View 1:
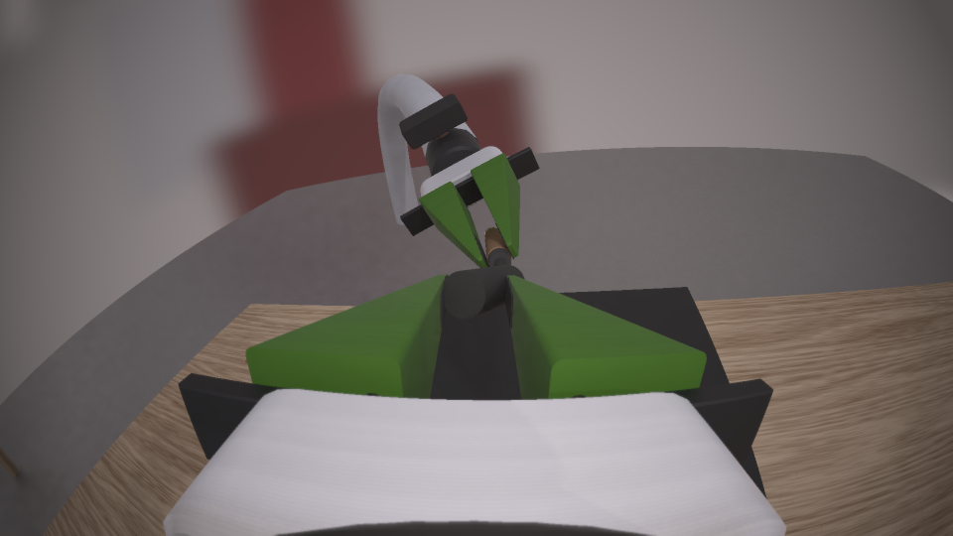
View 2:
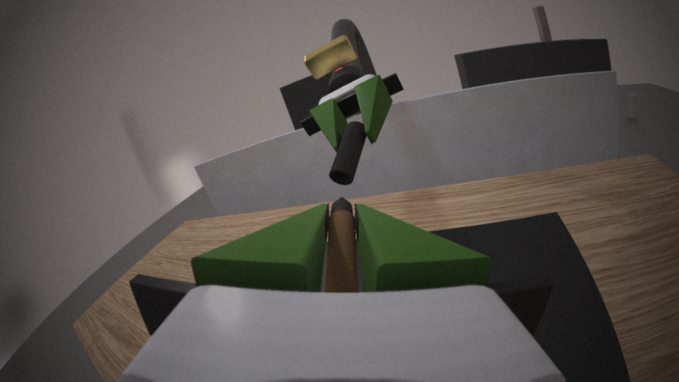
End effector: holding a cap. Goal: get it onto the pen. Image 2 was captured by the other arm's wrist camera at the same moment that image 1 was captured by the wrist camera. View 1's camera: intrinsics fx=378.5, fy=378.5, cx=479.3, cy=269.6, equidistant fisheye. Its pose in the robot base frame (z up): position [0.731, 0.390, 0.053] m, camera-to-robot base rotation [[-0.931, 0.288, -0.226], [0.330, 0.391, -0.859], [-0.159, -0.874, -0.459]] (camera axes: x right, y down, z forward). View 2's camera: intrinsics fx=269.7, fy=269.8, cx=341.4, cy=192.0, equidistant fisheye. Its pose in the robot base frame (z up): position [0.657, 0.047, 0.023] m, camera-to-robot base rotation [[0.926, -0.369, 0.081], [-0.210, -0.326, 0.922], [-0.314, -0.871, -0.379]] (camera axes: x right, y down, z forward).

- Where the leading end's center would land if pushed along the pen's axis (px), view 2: [340, 202]
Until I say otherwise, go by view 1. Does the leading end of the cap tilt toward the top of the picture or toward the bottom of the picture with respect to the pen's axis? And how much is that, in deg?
10° down
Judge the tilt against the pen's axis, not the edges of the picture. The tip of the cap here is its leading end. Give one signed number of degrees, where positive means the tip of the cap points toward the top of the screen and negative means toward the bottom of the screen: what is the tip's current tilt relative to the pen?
-10
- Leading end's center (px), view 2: [340, 178]
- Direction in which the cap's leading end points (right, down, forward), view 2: [-0.26, 0.82, -0.51]
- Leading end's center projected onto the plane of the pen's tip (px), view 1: [504, 268]
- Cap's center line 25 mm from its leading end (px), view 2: [349, 152]
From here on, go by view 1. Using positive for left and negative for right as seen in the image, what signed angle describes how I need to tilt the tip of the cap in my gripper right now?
23°
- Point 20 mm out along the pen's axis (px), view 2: [341, 182]
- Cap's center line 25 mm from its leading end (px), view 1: [489, 287]
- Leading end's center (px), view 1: [507, 283]
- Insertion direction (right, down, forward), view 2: [0.00, 0.60, -0.80]
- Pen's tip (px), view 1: [501, 266]
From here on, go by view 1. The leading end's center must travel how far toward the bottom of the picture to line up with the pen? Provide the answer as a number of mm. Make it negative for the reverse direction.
-1.6
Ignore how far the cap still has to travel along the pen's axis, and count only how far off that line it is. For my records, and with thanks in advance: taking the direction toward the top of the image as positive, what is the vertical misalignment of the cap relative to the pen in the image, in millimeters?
-1.6 mm
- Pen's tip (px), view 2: [341, 199]
